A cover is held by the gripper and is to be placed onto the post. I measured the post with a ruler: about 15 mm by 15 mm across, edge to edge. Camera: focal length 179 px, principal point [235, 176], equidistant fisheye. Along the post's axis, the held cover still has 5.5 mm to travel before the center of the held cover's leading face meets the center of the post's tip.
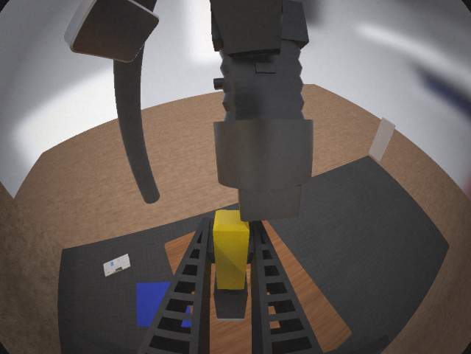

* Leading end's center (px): [265, 206]
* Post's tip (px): [231, 216]
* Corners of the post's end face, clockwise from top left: [219, 209], [243, 210], [244, 224], [217, 224]
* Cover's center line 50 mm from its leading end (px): [262, 82]
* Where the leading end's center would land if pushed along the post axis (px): [264, 216]
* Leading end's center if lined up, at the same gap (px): [231, 206]
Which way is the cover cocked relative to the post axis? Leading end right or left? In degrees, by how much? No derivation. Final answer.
Right, 5°
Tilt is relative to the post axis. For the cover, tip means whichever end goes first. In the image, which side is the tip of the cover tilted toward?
Right
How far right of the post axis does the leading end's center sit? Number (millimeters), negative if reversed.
+14.6
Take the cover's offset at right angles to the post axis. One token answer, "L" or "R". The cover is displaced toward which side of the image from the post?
R
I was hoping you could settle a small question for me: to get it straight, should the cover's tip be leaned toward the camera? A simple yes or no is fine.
No
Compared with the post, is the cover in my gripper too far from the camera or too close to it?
It's too far from the camera.
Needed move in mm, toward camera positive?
1.8 mm
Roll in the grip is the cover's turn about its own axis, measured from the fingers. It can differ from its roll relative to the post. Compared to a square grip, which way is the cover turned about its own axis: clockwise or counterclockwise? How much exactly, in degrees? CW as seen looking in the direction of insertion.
Counterclockwise, 18°
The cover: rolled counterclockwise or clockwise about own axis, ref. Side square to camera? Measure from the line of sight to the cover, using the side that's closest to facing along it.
Counterclockwise
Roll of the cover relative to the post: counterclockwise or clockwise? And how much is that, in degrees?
Counterclockwise, 1°
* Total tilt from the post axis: 6°
